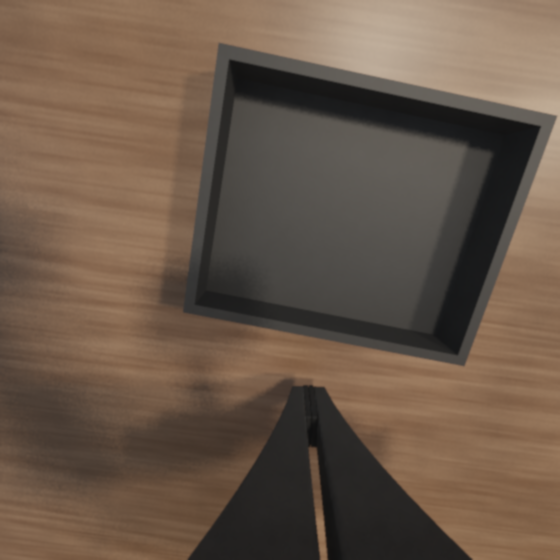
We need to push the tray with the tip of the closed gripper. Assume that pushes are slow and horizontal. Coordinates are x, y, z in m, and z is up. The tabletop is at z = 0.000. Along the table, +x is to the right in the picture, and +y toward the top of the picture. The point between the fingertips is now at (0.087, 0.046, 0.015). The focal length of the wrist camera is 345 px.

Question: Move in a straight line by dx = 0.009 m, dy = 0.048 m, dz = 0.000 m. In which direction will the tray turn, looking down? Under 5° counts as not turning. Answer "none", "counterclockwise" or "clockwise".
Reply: none
